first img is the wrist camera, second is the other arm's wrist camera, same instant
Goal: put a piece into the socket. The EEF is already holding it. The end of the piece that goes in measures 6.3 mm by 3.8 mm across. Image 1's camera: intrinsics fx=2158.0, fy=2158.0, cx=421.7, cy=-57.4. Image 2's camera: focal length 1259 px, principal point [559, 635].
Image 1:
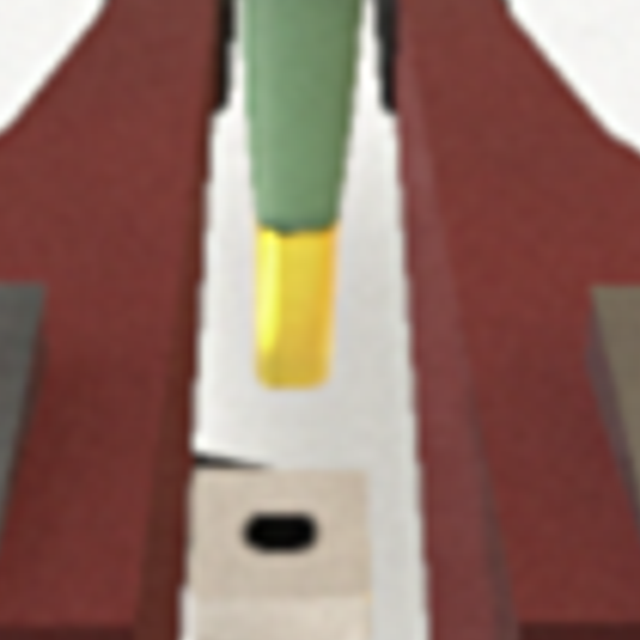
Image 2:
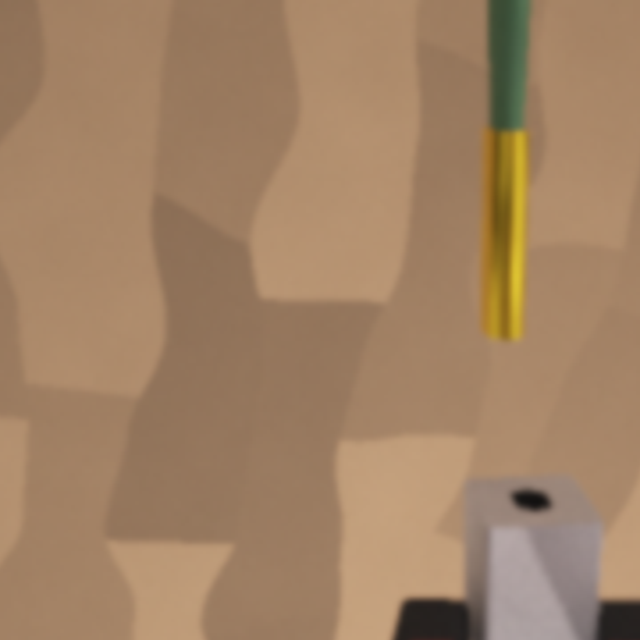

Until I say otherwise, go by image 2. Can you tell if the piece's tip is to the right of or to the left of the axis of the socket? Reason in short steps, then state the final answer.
Tip at [501, 333], socket at [531, 500]
Gap along the axis ≈ 17.7 mm
Pushed straight in, it lands at [498, 499]
Its miss has a component of 32.8 px to the left
Scale that way ≈ 9.36 px/mm
Offset = 32.8 / 9.36 = 3.5 mm
=> Left
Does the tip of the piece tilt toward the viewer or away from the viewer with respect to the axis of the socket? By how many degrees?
0°
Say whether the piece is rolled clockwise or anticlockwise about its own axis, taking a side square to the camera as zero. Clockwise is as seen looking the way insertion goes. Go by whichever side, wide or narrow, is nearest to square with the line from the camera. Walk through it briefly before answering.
Across its tip, its midline runs from [483, 334] to [519, 332]
Square to the camera, that would run from [482, 332] to [520, 334]
So it's rolled about 16° anticlockwise
=> Anticlockwise
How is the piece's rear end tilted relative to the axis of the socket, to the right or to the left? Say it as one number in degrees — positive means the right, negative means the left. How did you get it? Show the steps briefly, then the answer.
Tip at [501, 333]
20 mm back along its center line: [506, 119]
If it were straight, that would be at [505, 119]
The difference has a component of 1.0 px to the right
At about 10.72 px/mm, that's 1.0 / 10.72 = 0.1 mm
Its rear end leans asin(0.1 / 20) = 0° that way
=> 0
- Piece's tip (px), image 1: [293, 371]
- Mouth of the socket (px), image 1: [280, 531]
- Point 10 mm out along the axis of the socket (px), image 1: [282, 463]
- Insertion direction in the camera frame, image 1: [-0.06, 0.73, 0.68]
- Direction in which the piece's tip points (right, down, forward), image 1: [-0.06, 0.73, 0.68]
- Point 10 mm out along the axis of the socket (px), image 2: [534, 409]
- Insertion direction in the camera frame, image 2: [-0.04, 0.89, 0.45]
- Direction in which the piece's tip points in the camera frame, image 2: [-0.04, 0.89, 0.45]
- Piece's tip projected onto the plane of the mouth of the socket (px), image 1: [290, 496]
